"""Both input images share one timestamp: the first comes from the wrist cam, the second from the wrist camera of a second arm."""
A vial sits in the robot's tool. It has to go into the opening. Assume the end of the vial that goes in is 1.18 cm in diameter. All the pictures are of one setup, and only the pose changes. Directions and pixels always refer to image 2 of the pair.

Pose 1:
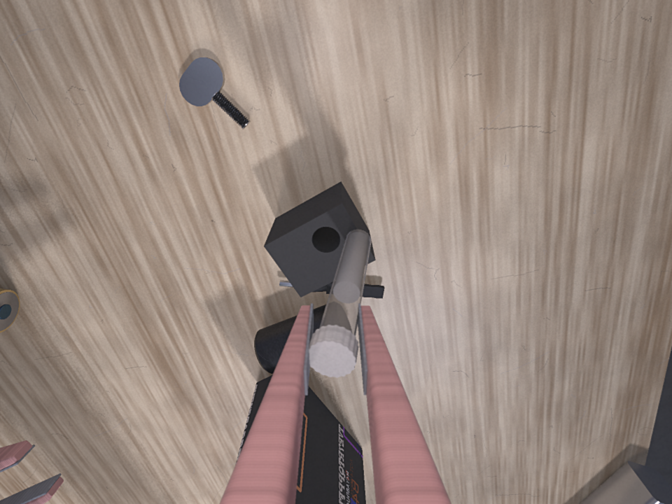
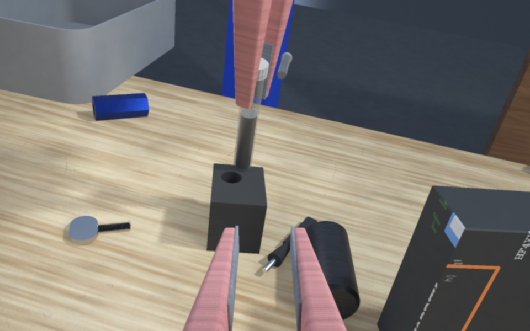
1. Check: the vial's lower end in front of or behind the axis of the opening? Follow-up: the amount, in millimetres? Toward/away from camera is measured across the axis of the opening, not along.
13.8 mm behind
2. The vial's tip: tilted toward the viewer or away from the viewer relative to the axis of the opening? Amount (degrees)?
10 deg away
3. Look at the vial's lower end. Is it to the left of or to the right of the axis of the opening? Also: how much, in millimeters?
6.0 mm right
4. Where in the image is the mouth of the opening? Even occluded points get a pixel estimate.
[231, 177]
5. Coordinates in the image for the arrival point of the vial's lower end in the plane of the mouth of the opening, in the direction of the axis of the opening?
[242, 166]
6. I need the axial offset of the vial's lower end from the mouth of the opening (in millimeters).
1.4

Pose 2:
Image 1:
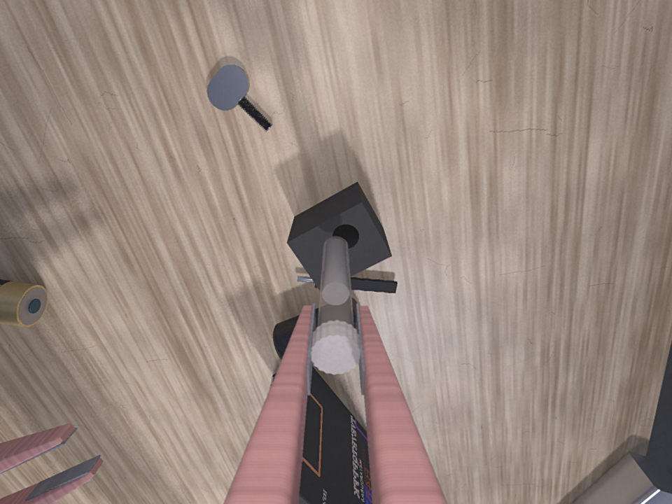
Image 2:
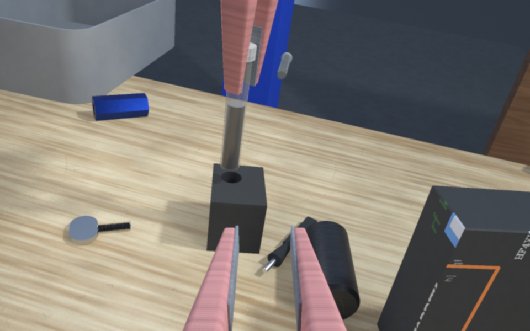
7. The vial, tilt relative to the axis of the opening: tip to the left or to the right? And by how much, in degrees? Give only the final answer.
0 deg
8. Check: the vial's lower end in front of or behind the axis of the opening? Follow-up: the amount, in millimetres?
4.7 mm in front
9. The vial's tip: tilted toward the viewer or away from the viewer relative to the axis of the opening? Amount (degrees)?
0 deg
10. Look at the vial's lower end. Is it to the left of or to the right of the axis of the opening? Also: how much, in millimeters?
1.7 mm left
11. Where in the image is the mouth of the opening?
[231, 177]
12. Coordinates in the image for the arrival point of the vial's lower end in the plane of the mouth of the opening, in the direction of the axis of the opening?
[228, 181]
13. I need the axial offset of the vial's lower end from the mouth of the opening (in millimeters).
10.7
